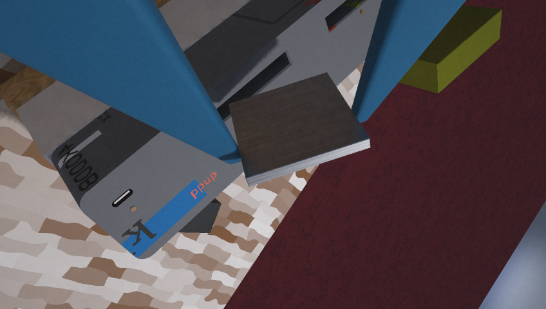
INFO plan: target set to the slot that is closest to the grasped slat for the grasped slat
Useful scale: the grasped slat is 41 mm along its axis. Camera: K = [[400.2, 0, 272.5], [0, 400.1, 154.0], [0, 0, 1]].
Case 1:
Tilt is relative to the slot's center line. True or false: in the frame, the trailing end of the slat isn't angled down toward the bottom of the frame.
False
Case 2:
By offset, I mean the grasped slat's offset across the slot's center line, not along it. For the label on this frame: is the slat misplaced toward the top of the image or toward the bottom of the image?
Top
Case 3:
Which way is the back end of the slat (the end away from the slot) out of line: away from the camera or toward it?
Toward it
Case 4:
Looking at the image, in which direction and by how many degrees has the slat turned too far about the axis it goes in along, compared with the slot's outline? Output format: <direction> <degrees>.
clockwise 8
